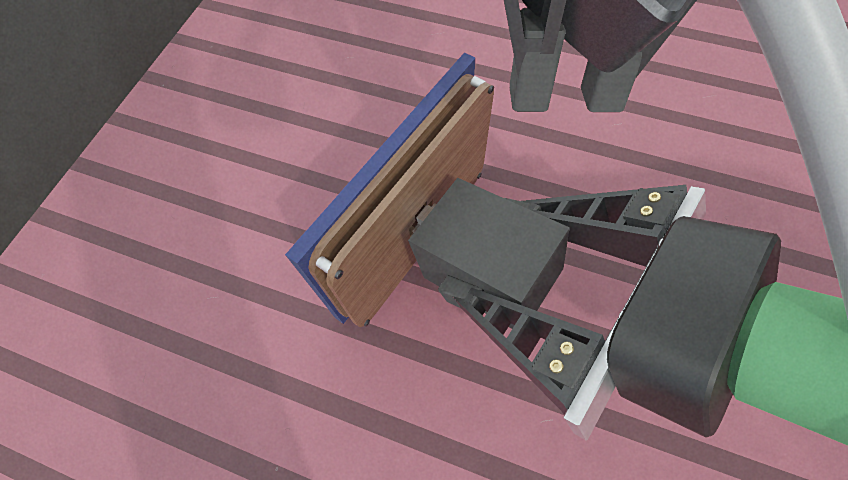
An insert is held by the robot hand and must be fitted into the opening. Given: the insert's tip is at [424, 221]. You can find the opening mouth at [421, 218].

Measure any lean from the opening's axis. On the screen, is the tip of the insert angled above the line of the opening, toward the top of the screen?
No
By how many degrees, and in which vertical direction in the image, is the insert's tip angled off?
3.8° down
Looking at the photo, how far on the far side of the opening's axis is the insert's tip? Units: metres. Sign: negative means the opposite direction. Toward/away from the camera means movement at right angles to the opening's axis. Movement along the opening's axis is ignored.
-0.0019
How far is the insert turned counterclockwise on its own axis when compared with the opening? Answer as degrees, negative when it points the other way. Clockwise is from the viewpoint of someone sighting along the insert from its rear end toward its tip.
0.0
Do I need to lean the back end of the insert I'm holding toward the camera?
No.
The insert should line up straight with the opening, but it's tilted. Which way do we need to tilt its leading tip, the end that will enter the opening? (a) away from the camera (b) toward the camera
b
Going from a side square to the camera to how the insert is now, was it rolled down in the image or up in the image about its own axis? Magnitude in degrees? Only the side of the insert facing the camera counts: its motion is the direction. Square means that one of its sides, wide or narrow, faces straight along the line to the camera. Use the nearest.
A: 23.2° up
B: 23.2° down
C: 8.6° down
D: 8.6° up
A
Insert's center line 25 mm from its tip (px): [462, 241]
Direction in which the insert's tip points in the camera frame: [-0.79, -0.43, 0.43]
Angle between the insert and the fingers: 18.8°
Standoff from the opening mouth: 0.0032 m
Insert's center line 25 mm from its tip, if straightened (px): [462, 245]
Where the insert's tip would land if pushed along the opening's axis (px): [420, 218]
